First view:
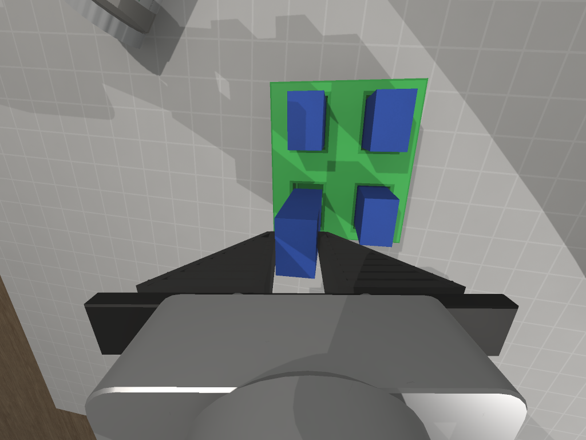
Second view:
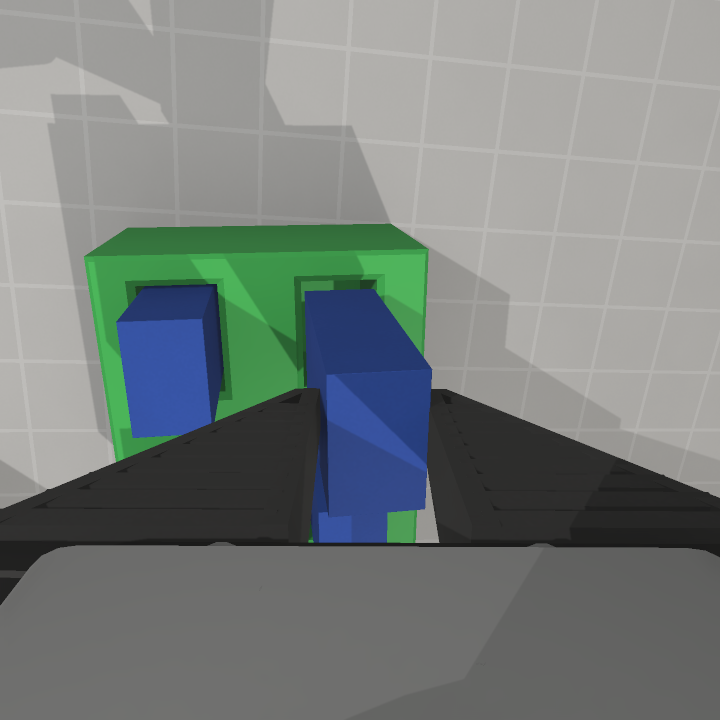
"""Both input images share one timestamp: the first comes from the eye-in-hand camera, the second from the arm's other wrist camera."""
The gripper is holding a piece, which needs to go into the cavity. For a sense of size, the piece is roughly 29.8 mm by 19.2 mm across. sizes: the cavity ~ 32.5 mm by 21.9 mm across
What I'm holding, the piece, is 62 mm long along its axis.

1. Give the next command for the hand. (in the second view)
It's lined up and straight, so push it straight in.

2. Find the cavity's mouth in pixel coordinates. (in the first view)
[307, 206]

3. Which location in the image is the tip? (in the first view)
[307, 209]

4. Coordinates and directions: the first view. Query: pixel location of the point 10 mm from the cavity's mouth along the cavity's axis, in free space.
[305, 210]

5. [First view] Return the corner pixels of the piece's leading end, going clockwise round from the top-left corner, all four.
[294, 188], [322, 189], [320, 230], [293, 228]

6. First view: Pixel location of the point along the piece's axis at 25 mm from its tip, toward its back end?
[303, 222]

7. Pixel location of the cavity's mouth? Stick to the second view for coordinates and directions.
[340, 336]

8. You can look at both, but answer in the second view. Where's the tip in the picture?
[339, 341]

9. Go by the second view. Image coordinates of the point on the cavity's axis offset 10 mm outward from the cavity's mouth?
[344, 347]

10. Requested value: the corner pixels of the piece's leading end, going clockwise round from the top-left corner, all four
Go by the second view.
[304, 290], [373, 288], [372, 387], [307, 391]

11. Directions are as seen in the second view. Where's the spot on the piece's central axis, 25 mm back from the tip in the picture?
[351, 373]

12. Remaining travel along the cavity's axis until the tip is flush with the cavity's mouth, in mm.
6.1 mm

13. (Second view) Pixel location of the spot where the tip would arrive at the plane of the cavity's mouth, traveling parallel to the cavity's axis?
[337, 334]

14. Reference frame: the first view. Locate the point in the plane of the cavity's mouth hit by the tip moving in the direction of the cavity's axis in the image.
[308, 207]
